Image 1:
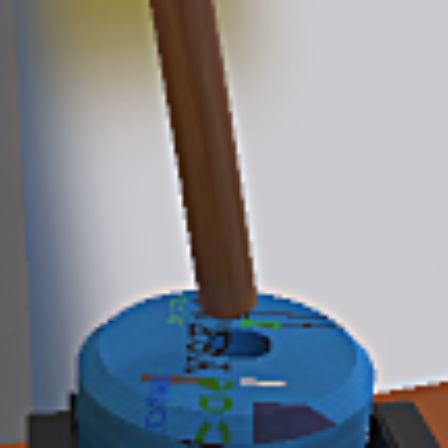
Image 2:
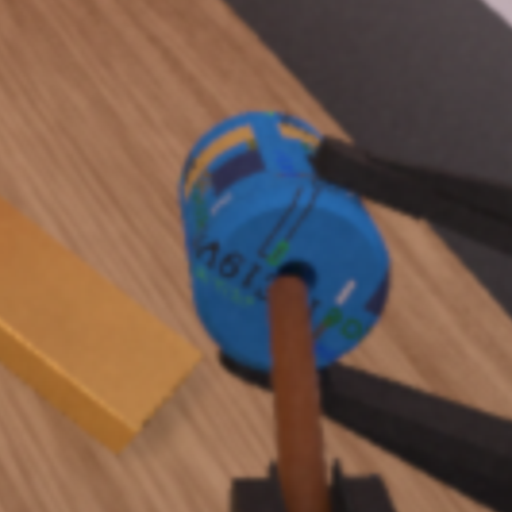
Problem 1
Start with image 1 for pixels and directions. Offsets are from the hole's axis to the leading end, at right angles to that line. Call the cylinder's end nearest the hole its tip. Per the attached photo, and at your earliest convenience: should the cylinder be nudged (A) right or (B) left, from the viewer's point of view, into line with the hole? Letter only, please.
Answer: A
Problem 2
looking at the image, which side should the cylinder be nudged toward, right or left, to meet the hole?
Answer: right
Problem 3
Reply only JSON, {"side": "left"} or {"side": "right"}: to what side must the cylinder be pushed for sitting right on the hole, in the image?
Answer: {"side": "right"}
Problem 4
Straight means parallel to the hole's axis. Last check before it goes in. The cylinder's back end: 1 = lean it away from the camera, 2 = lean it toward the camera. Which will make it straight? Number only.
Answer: 1
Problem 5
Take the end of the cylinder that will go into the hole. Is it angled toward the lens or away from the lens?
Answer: Away from the lens
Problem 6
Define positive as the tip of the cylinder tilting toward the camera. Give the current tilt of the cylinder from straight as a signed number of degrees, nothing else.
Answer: -3
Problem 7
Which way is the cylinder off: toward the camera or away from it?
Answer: Away from the camera, 1 mm.
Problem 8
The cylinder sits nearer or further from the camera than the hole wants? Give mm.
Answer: Further, 1 mm.
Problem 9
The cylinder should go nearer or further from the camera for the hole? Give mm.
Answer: Nearer, 1 mm.
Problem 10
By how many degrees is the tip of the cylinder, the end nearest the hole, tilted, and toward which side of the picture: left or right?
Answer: 11° to the right
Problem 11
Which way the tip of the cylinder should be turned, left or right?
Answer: It should be turned to the left.
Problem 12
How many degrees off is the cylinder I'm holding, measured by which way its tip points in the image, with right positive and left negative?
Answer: 11°
